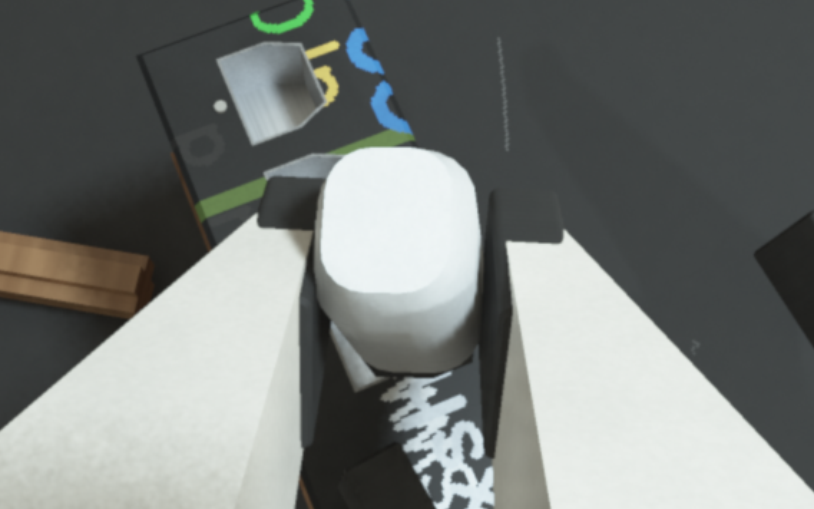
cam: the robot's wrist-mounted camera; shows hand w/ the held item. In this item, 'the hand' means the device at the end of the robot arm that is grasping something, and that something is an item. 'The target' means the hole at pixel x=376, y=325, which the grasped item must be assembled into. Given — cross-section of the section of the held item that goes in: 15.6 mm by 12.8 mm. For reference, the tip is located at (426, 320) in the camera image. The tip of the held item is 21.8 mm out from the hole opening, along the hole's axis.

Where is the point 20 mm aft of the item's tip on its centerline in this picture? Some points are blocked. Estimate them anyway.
(410, 279)
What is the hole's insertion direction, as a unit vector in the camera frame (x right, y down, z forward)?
[-0.01, 0.28, 0.96]
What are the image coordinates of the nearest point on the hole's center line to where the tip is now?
(374, 281)
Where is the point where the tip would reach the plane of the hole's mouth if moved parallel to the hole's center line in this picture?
(421, 359)
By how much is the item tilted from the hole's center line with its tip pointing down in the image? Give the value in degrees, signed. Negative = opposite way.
-2.2
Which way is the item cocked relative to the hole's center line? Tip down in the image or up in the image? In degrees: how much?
up, 2.2 degrees
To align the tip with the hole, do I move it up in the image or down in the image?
up
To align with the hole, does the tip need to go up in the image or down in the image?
up
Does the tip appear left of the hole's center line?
no
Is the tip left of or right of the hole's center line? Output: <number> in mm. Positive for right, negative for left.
6.9
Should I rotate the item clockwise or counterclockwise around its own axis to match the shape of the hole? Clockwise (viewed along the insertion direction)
counterclockwise
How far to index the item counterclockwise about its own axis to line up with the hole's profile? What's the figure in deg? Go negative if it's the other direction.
26.0
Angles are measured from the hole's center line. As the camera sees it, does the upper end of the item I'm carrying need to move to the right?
Yes
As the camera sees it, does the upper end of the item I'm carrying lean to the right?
No
